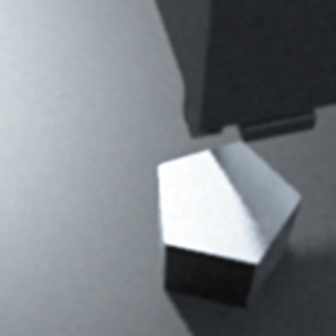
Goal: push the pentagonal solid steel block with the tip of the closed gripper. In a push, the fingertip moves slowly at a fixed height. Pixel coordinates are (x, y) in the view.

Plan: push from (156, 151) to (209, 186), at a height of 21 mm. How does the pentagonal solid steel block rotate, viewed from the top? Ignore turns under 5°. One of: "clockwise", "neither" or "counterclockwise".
clockwise
